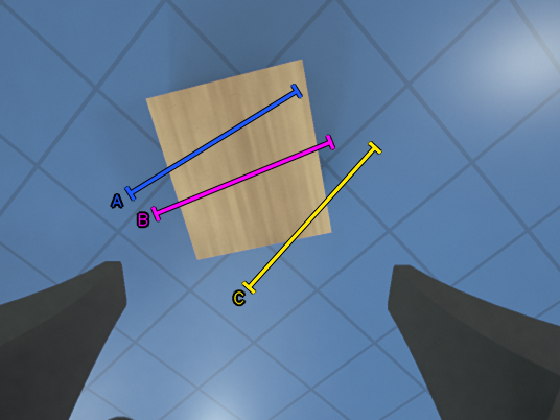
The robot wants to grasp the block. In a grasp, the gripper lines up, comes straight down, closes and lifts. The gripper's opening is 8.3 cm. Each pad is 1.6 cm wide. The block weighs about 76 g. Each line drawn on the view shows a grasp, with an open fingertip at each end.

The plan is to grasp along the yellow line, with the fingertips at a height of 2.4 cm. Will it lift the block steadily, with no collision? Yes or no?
No
